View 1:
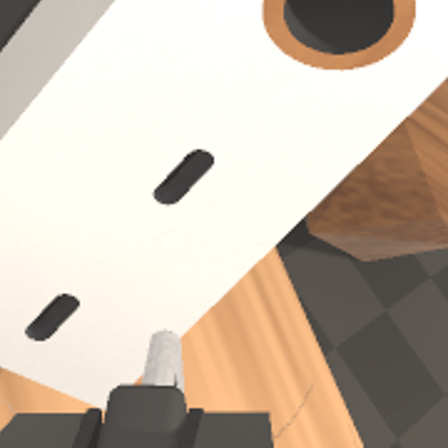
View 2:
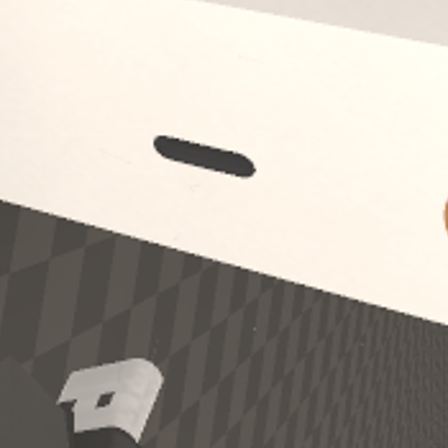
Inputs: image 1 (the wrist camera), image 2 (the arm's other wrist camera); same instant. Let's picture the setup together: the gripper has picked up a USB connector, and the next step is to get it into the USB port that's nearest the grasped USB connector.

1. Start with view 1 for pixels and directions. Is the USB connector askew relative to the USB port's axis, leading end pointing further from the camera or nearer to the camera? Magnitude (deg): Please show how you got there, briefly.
If it were straight, the USB connector would be seen about 55° from end-on
It's seen about 53° from end-on
Its back end leans 55 - 53 = 2° nearer to the camera, so its leading end points further from the camera
Answer: Further, 2°
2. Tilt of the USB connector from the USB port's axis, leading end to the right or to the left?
Right
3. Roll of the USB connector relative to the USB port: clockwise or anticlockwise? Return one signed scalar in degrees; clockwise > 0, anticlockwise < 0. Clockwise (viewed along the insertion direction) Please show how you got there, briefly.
Across its leading end, its midline runs from [153, 362] to [183, 363]
Matched to the USB port, that would run from [155, 356] to [180, 369]
So it's rolled about 36° anticlockwise
Answer: -36
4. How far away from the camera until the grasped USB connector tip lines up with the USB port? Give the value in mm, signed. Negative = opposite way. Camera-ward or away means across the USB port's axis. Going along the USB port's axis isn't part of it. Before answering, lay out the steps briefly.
View 1: leading end at [168, 362], USB port at [183, 177]
View 2: leading end at [116, 375], USB port at [203, 156]
Let g be the gap along the axis, d the offset away from view 1's camera, and s the offset to the right in view 1
s ≈ 0.6 mm
In view 1 it looks 14.5 mm out along the axis: 0.74 g + 0.67 d = 14.5
In view 2 it looks 0.3 mm across the axis (right is positive): -0.67 d + 0.74 s = 0.3
Solving: g = 19.4 mm, d = 0.2 mm
Answer: -0.2
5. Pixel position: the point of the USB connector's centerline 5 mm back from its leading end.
[157, 418]
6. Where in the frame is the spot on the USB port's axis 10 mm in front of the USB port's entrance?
[173, 264]
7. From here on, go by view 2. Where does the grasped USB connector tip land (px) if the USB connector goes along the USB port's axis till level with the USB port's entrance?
[205, 161]
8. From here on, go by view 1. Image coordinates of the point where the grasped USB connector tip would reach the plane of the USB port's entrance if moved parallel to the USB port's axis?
[189, 179]
